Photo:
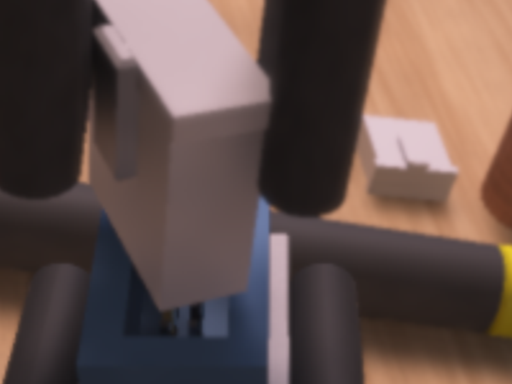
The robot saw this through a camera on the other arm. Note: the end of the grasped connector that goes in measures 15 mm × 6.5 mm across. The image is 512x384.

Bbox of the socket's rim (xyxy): [122, 193, 233, 336]
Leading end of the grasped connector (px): (164, 236)
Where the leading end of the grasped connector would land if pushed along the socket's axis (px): (165, 248)
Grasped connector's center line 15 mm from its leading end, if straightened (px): (147, 55)

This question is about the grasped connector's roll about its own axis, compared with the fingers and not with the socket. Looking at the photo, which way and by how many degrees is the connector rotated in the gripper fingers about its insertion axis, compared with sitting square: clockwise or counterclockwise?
counterclockwise, 23°

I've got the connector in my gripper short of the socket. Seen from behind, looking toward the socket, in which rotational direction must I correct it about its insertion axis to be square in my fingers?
Clockwise
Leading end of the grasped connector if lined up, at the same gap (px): (180, 248)
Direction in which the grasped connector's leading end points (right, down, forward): [-0.12, 0.68, 0.73]

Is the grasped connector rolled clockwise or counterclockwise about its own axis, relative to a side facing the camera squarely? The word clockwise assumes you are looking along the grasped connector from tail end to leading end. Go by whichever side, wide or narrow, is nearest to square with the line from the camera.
Counterclockwise

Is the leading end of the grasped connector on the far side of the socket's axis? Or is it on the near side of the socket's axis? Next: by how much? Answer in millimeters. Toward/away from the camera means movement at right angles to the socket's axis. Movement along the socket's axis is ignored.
Far side, 1 mm

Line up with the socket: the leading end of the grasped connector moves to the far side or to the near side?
Near side

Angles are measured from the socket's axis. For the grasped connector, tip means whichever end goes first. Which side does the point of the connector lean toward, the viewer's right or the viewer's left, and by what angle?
The viewer's left, 7°

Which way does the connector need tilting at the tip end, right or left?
Right
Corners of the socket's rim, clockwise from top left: (140, 193), (233, 193), (227, 336), (122, 336)

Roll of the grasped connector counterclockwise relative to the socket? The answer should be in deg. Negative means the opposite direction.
25

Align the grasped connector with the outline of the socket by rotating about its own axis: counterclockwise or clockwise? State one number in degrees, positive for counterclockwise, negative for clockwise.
-25
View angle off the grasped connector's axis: 50 degrees
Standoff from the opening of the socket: 1 mm
